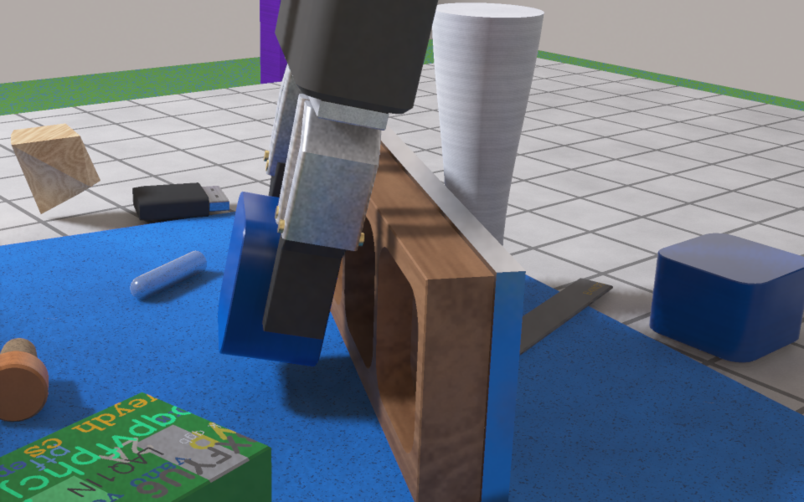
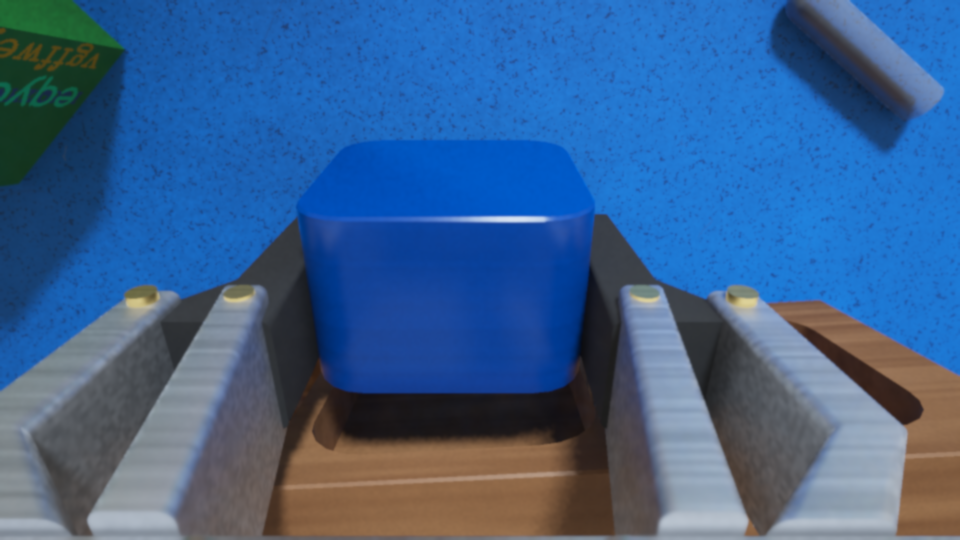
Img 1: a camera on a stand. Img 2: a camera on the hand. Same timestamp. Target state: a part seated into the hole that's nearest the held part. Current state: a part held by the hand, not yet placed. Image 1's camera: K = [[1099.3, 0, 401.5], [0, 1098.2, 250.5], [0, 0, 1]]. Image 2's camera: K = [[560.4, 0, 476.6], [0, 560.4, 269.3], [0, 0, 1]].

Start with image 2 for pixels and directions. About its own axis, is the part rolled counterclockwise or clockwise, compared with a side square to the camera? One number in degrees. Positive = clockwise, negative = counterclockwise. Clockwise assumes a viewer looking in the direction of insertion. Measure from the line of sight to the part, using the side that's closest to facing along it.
2.8
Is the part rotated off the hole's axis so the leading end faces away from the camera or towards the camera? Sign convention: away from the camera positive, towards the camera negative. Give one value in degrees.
11.5
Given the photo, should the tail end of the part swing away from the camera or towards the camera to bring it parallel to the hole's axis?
Away
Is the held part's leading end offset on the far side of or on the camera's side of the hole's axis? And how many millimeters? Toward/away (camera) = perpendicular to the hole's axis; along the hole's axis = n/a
Far side, 2 mm
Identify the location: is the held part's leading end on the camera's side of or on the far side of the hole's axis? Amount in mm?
Far side, 2 mm
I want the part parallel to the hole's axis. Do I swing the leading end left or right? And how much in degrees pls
Right, 2.7°
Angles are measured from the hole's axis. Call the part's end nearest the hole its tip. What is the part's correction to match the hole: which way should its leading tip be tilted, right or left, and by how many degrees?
Right, 2.7 degrees
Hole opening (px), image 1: (358, 279)
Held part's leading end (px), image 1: (323, 284)
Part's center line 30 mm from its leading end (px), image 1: (244, 272)
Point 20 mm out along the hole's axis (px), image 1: (306, 281)
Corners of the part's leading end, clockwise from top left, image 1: (329, 200), (345, 243), (315, 376), (303, 320)
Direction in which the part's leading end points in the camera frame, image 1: [0.96, 0.16, 0.23]
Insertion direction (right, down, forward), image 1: [0.97, -0.05, 0.23]
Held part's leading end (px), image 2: (453, 321)
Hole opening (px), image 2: (457, 378)
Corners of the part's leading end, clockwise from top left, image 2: (361, 270), (553, 270), (587, 394), (309, 394)
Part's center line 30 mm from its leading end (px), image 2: (450, 196)
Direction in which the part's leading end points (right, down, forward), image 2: [0.00, 0.89, 0.45]
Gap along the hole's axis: 14 mm
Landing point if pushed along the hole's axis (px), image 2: (457, 375)
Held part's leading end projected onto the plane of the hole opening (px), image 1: (358, 282)
